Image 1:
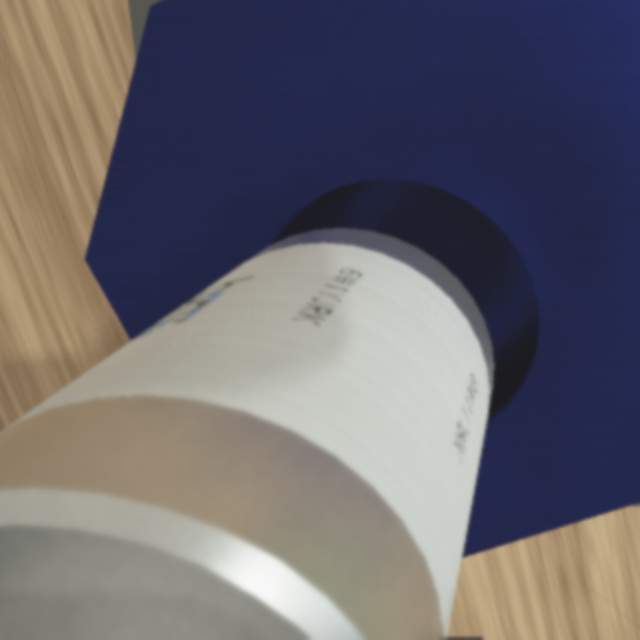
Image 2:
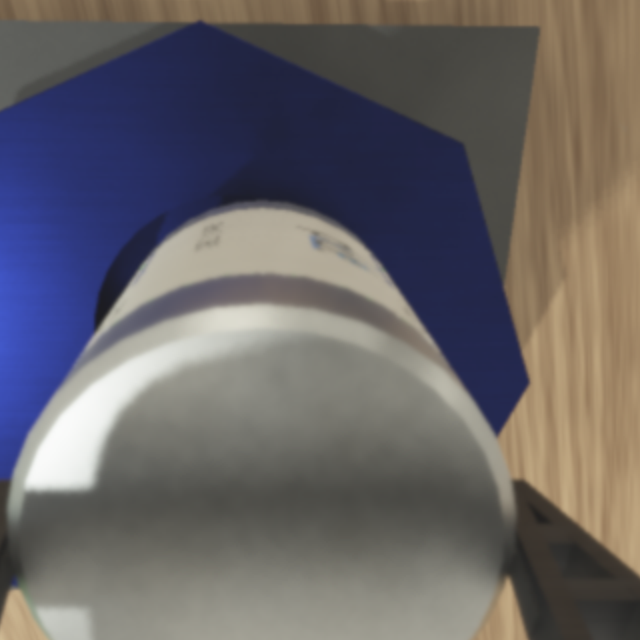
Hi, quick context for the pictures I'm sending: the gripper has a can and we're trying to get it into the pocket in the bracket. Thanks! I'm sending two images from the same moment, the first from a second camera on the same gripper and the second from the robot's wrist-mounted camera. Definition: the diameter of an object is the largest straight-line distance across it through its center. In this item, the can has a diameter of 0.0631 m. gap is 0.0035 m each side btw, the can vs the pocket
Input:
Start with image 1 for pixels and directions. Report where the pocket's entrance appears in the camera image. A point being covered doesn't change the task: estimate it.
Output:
(396, 320)
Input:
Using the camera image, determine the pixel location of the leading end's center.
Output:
(354, 360)
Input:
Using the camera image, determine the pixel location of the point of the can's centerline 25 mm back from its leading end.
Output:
(315, 422)
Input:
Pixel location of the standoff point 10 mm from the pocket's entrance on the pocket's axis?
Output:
(384, 336)
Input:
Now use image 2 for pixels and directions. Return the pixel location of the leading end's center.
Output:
(261, 339)
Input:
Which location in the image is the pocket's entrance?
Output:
(235, 338)
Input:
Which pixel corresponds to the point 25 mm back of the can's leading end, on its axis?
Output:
(261, 378)
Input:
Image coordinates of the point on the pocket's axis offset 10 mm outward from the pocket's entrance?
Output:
(236, 351)
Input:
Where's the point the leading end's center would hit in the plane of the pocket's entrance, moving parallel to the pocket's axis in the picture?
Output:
(258, 321)
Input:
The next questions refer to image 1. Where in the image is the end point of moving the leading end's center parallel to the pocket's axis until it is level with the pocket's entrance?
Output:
(374, 335)
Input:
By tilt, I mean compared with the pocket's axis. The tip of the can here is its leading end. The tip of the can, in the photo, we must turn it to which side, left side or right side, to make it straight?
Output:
right
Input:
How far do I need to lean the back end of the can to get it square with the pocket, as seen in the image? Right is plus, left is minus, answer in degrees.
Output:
-3°
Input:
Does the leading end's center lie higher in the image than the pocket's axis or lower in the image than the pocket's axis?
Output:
lower
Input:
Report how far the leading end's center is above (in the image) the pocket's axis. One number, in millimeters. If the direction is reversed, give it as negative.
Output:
-4
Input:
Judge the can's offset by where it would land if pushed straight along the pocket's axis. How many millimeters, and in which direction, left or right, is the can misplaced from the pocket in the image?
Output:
6 mm, left
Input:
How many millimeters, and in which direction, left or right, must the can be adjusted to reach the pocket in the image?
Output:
6 mm, right
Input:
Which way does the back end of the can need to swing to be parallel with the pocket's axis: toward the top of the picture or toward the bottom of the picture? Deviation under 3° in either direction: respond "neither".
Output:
neither
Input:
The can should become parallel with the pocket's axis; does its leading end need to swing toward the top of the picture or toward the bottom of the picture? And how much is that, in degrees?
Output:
1° down
